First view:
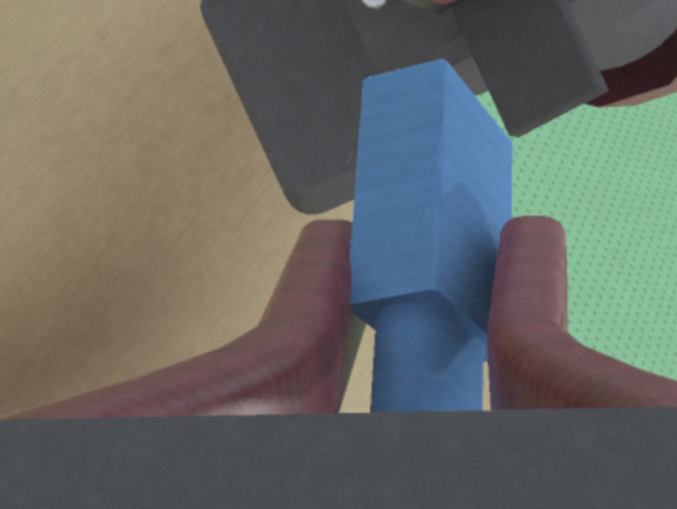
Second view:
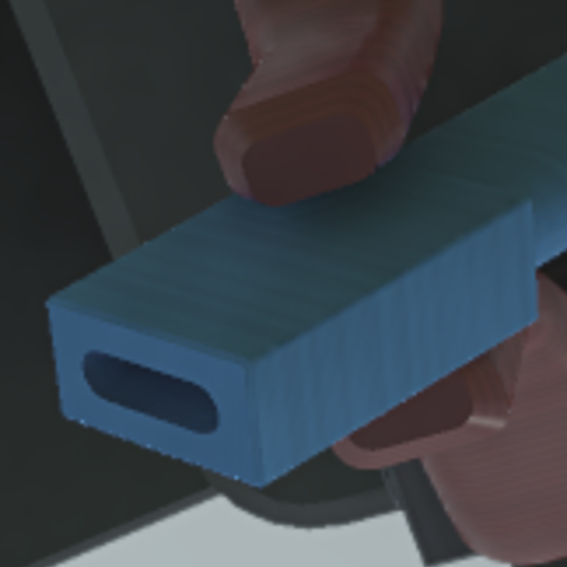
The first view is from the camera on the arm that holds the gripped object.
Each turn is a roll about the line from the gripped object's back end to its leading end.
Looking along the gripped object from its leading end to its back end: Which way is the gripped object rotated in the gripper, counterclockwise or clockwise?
Clockwise
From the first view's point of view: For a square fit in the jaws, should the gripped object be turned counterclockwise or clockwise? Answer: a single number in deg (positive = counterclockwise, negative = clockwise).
-20
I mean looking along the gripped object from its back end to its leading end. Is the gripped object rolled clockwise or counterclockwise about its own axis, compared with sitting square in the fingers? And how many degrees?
Counterclockwise, 20°
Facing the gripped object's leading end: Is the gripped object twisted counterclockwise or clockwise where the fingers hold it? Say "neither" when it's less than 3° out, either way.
Clockwise
